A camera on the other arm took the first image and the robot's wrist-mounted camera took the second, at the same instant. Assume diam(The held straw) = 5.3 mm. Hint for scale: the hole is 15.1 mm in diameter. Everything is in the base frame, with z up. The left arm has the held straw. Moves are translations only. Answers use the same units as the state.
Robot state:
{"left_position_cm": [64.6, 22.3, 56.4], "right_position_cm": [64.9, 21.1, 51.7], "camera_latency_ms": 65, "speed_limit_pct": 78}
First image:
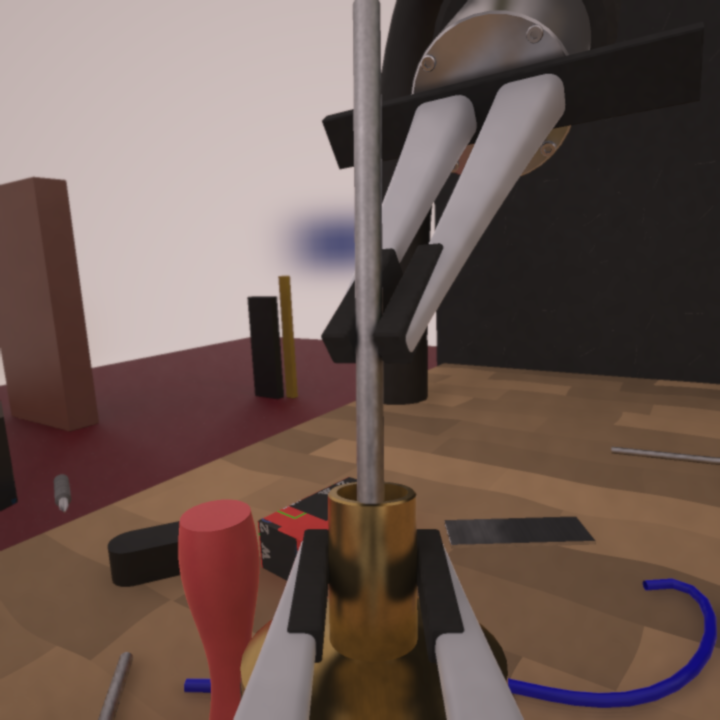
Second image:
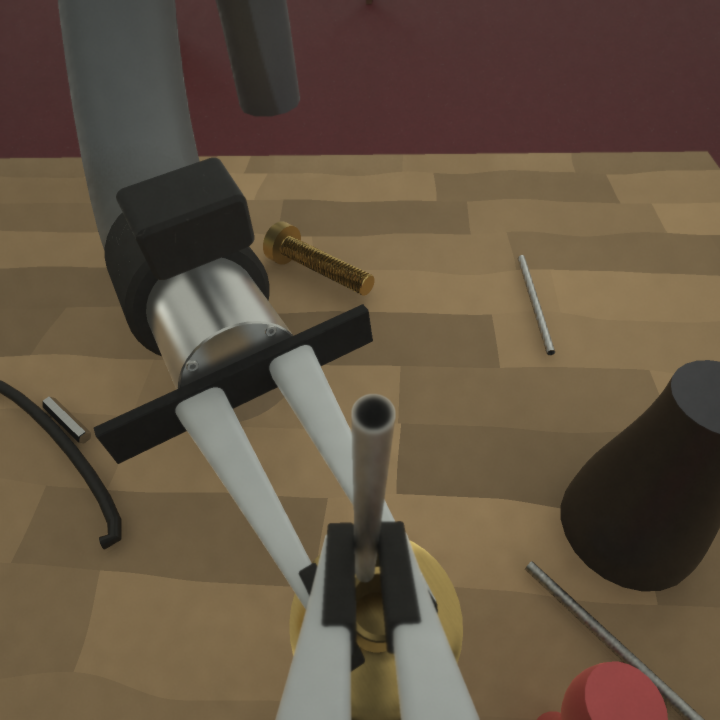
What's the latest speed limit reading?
78%
